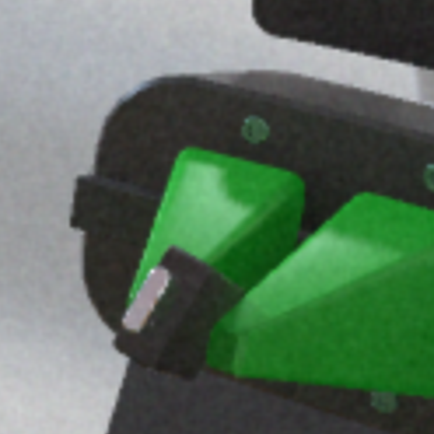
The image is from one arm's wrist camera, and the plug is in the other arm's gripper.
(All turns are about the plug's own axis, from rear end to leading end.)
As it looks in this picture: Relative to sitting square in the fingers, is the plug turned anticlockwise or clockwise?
clockwise
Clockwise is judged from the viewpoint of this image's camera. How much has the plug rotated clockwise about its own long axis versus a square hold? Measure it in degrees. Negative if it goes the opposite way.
+13.1
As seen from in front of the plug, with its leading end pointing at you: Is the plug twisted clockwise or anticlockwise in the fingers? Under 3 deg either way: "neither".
clockwise
